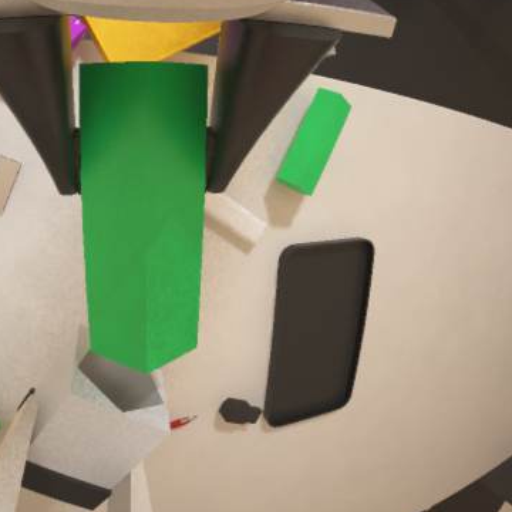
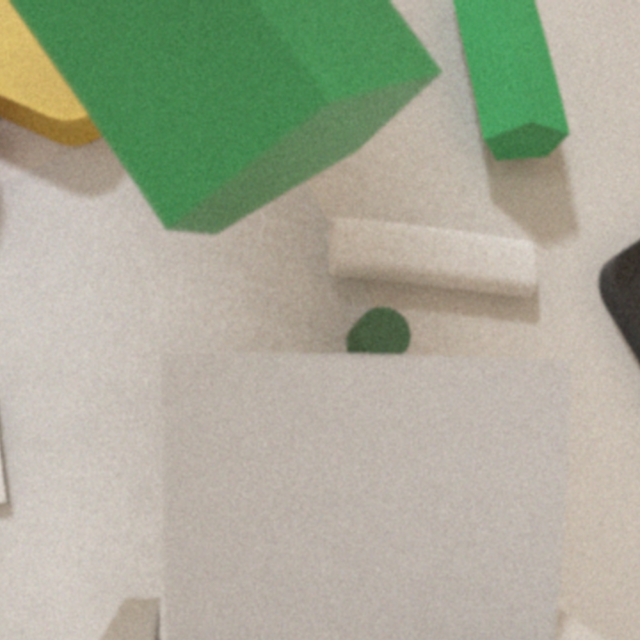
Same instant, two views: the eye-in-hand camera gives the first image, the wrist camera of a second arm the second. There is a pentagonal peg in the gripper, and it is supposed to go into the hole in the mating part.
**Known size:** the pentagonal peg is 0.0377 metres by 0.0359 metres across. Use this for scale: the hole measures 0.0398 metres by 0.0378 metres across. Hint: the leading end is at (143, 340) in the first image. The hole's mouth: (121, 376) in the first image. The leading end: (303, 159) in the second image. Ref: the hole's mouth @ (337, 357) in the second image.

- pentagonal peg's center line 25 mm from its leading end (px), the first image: (142, 280)
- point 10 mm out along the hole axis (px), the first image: (134, 360)
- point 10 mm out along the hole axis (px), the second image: (337, 277)
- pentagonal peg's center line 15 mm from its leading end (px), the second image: (234, 61)
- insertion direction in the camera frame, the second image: [0.00, 0.99, 0.16]
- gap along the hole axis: 23.7 mm
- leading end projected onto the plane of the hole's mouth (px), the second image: (304, 356)
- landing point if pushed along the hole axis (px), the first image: (111, 381)
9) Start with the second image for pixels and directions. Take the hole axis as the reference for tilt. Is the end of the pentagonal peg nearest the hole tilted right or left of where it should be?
right
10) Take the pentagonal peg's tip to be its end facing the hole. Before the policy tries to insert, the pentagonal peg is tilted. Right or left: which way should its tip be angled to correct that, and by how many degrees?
Left, 32 degrees
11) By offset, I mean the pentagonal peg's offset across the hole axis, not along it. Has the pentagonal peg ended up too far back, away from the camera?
No
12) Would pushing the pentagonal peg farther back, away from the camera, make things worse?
No
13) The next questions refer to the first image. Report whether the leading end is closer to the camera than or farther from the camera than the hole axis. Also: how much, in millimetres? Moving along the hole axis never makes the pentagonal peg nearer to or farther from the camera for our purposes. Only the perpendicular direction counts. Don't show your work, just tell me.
7.4 mm closer
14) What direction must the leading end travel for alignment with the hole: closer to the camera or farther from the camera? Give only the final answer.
farther
